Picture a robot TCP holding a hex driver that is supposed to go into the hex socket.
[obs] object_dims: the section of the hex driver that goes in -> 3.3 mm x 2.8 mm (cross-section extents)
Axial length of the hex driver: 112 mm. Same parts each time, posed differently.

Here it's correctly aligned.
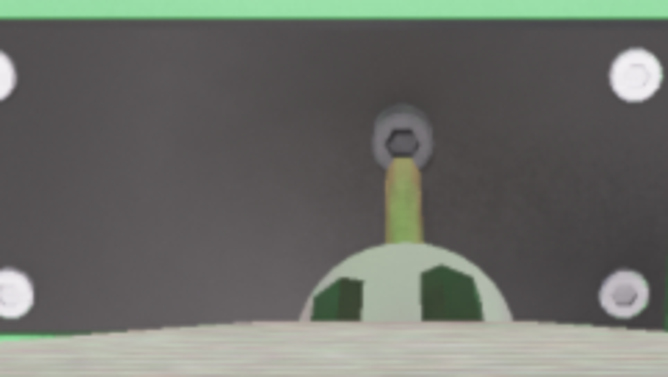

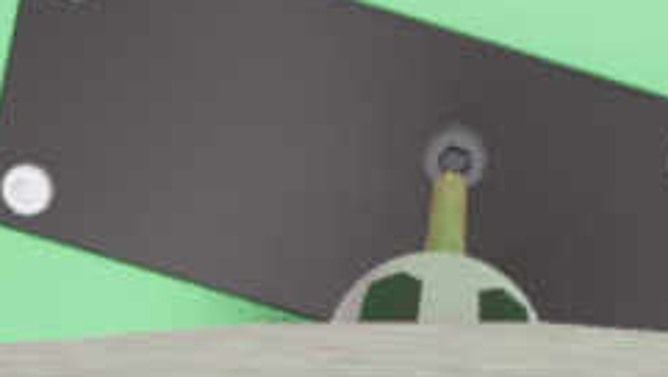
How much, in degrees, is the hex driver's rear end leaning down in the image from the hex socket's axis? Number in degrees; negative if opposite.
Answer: 0
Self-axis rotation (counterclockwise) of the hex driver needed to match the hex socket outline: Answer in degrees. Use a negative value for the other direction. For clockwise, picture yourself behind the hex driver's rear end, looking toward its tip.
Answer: 0

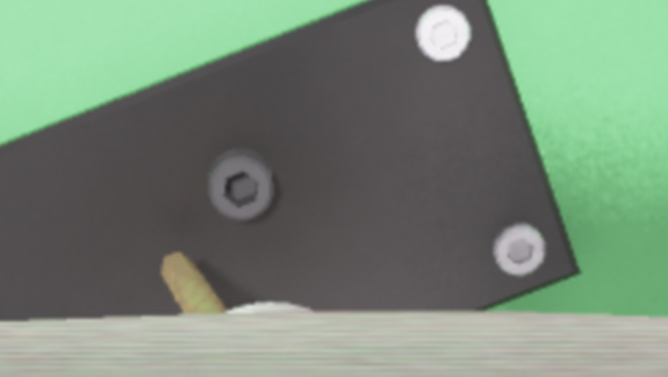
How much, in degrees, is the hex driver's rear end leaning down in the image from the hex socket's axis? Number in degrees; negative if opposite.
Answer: -3
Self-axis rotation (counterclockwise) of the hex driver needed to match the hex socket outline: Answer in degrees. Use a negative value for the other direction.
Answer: 3

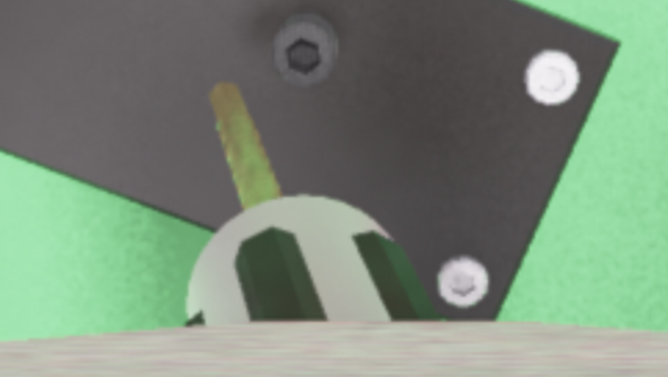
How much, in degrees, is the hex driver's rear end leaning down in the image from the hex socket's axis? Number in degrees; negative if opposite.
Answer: 1
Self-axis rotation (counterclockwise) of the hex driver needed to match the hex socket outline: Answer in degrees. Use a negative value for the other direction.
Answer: -8

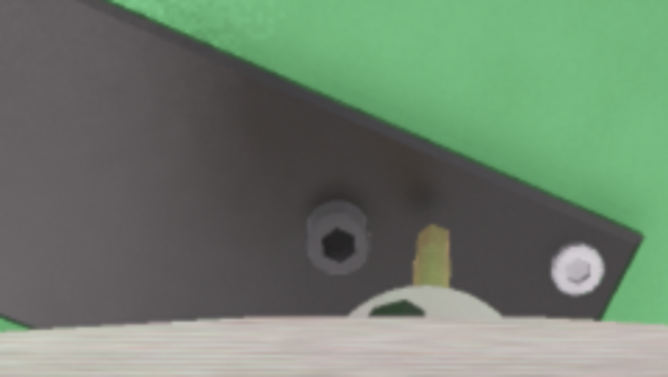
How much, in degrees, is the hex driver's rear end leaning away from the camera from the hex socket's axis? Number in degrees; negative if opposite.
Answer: -6
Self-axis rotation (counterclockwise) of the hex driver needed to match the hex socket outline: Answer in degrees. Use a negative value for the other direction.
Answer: -2

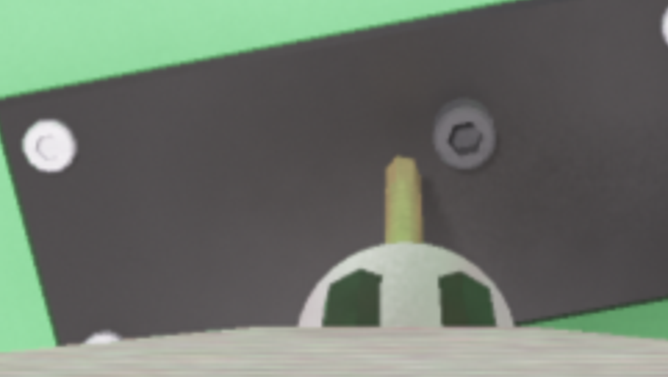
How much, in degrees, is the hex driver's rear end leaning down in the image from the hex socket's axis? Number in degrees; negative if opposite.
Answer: 0
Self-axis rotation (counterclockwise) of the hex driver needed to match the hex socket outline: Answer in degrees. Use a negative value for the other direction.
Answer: 20

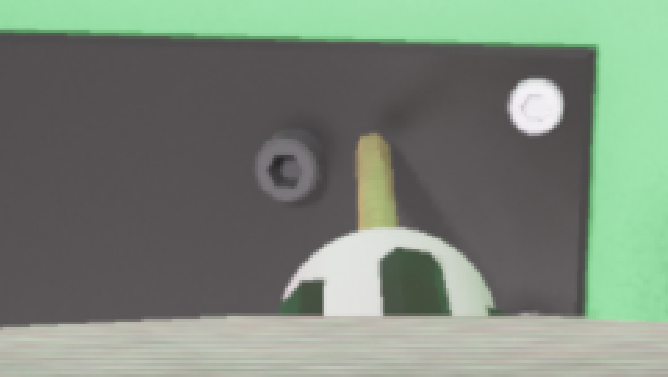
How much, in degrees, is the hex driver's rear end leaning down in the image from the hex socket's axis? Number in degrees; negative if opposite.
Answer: 1
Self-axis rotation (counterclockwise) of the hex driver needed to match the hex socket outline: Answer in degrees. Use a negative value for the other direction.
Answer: -12

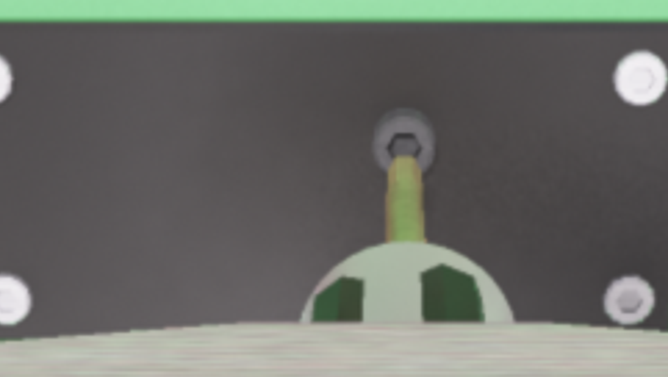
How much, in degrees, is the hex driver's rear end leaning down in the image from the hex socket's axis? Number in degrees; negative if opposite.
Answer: 0
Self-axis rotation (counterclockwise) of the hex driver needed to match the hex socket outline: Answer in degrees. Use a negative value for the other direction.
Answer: 0
